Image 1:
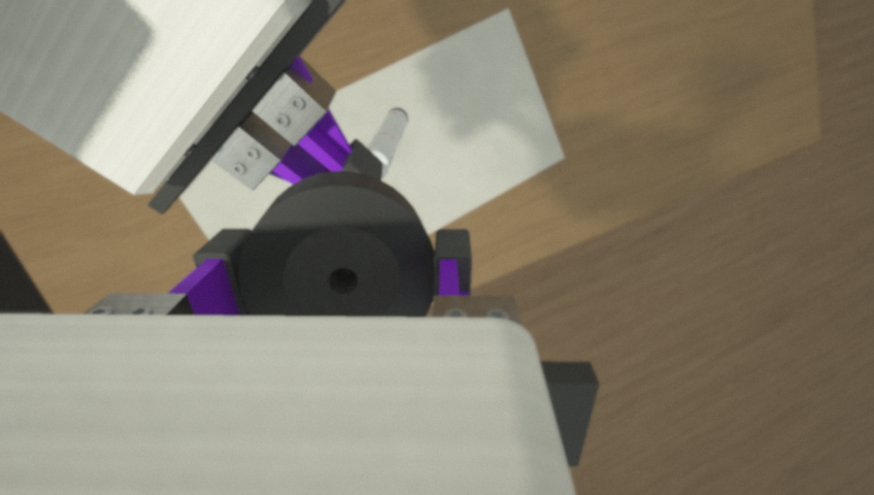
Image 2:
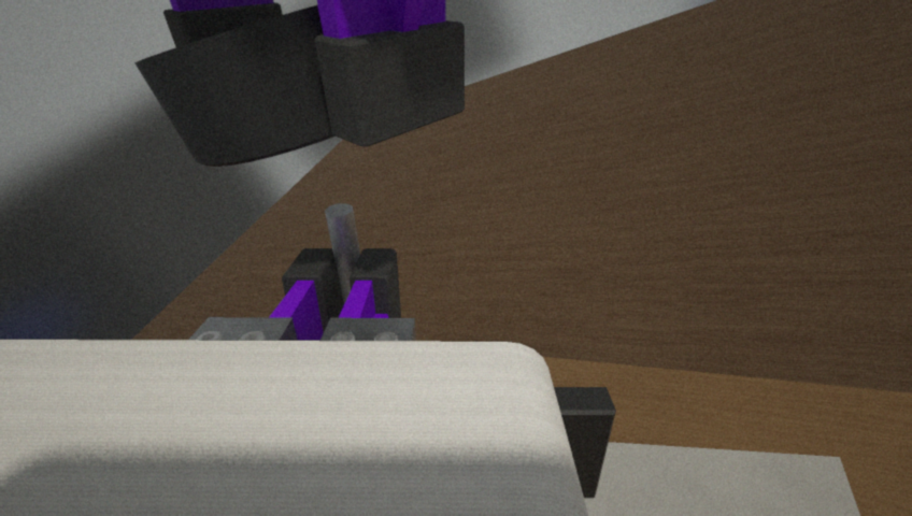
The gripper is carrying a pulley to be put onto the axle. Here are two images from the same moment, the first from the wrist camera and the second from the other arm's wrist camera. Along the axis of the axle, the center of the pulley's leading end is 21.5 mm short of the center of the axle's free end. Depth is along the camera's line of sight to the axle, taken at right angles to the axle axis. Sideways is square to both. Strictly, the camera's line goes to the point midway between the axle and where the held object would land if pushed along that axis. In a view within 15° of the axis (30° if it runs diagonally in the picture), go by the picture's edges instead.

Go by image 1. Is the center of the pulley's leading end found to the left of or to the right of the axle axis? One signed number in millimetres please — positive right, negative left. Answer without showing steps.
4.2

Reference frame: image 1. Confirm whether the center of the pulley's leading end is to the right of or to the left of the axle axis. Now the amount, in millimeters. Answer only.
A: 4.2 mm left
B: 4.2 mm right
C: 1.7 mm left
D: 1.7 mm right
B

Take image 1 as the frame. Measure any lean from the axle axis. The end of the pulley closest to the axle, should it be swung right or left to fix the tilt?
It should be swung right.

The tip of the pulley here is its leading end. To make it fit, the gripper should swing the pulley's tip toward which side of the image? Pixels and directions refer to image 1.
Right

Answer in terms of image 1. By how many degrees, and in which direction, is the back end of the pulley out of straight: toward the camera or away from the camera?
13°, toward the camera

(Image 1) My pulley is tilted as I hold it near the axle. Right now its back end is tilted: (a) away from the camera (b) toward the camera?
b

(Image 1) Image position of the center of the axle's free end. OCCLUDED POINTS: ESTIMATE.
(345, 221)

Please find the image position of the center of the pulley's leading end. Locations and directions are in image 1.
(345, 253)

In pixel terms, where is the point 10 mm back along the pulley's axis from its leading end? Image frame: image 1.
(344, 266)

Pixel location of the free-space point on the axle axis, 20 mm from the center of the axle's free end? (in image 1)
(331, 250)

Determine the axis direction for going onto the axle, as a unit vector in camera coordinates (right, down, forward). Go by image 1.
[0.03, -0.50, 0.87]

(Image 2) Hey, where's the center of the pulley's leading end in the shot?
(312, 118)

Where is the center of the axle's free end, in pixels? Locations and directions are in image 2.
(339, 210)

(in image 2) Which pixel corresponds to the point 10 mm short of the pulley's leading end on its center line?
(292, 72)

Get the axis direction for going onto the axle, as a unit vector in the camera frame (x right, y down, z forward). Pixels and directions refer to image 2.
[0.00, 0.82, 0.58]

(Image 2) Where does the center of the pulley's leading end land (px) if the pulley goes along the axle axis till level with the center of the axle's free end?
(329, 203)

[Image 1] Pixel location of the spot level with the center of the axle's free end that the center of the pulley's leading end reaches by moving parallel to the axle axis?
(358, 222)
